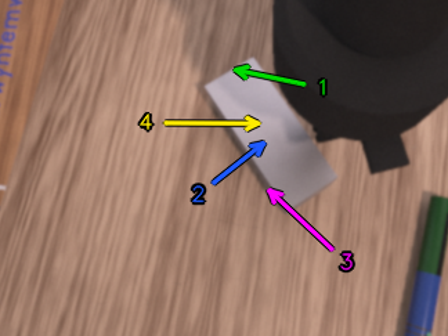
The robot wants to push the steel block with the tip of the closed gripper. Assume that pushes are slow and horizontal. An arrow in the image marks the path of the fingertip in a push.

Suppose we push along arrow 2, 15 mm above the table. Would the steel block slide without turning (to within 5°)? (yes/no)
yes
